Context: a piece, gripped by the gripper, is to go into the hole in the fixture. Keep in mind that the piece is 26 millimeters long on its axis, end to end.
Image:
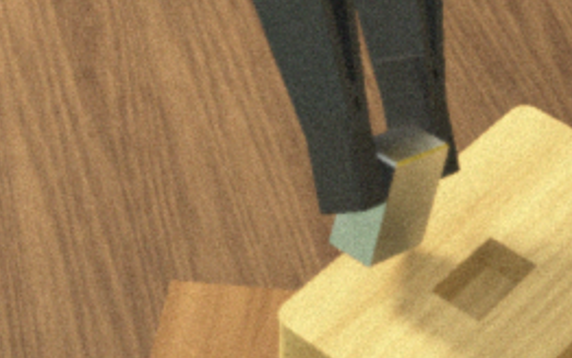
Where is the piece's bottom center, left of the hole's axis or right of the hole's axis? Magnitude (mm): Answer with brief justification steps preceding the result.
Bottom at (375, 245), hole at (484, 278)
Gap along the axis ≈ 7.7 mm
Pushed straight in, it lands at (375, 269)
Its miss has a component of 109.6 px left
Scale that way ≈ 4.43 px/mm
Offset = 109.6 / 4.43 = 24.7 mm
Answer: left, 24.7 mm
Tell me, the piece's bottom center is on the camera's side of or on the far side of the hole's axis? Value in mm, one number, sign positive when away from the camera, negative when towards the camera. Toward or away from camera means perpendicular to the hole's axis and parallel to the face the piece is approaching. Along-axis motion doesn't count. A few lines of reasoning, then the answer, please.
Bottom at (375, 245), hole at (484, 278)
Gap along the axis ≈ 7.7 mm
Pushed straight in, it lands at (375, 269)
Its miss has a component of 5.0 px away from the camera
Scale that way ≈ 3.37 px/mm
Offset = 5.0 / 3.37 = 1.5 mm
Answer: 1.5
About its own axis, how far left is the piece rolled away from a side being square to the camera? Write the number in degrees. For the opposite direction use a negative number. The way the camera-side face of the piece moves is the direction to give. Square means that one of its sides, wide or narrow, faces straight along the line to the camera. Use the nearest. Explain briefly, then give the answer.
Across its bottom, its midline runs from (358, 234) to (393, 256)
Square to the camera, that would run from (353, 239) to (398, 251)
So it's rolled about 31° left
Answer: 31
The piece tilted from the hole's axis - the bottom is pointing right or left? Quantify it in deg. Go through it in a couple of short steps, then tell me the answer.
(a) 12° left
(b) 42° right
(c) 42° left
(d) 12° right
Bottom at (375, 245)
20 mm back along its center line: (396, 166)
If it were straight, that would be at (376, 179)
The difference has a component of 19.5 px right
At about 4.55 px/mm, that's 19.5 / 4.55 = 4.3 mm
Its tail end leans asin(4.3 / 20) = 12° that way, so its bottom points left
Answer: a
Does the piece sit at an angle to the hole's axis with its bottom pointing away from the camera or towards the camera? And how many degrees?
towards, 17°
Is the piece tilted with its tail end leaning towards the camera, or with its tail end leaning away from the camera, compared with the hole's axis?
away
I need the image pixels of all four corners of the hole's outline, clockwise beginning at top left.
(430, 290), (490, 236), (538, 265), (479, 322)
